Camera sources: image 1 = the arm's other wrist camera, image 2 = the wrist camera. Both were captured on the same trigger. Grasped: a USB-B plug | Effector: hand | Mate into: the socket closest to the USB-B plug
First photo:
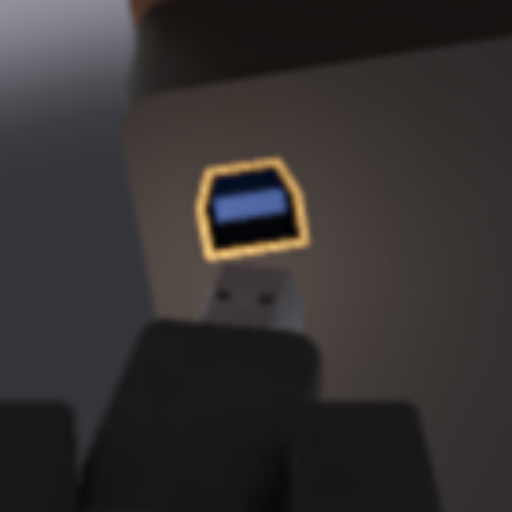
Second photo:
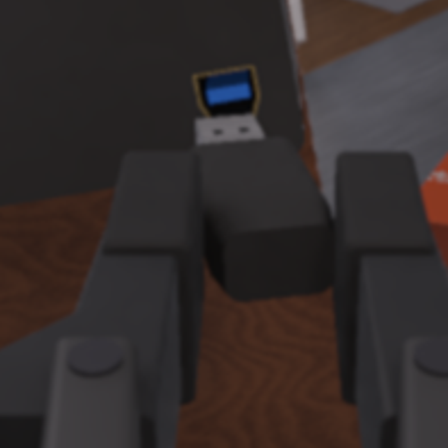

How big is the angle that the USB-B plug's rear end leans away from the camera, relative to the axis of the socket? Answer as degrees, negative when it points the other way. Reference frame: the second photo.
-5
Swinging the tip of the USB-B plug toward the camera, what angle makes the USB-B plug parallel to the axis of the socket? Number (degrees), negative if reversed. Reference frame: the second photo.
5
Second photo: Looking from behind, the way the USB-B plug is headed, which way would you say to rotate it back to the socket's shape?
Counterclockwise.
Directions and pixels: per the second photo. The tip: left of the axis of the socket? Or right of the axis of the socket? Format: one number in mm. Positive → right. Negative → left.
-0.4
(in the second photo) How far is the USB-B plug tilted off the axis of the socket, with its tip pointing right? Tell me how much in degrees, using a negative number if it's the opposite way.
-10
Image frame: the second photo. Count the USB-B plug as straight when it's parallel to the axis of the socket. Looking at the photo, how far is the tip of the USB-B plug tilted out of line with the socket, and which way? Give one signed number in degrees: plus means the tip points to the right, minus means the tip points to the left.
-10°
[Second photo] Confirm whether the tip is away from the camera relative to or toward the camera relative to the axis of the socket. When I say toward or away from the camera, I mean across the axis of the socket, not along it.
Toward
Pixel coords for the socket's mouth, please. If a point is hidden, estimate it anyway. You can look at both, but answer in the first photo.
(250, 208)
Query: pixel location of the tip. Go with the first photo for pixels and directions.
(256, 302)
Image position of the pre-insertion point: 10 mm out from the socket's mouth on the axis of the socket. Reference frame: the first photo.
(251, 249)
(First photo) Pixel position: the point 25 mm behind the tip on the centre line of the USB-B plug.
(198, 466)
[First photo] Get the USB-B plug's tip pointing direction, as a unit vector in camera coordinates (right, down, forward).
[0.20, -0.47, 0.86]
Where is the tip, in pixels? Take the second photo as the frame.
(224, 140)
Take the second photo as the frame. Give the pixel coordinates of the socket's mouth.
(228, 95)
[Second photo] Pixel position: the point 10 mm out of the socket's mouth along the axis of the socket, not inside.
(227, 124)
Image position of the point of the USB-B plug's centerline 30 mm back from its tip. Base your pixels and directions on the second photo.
(267, 234)
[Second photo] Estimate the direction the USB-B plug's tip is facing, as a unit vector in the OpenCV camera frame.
[-0.20, -0.31, 0.93]
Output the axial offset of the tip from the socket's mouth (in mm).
18.1 mm
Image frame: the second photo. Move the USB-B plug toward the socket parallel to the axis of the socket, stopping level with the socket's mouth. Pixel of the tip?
(226, 87)
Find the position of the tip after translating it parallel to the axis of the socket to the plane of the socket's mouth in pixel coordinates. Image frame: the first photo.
(253, 222)
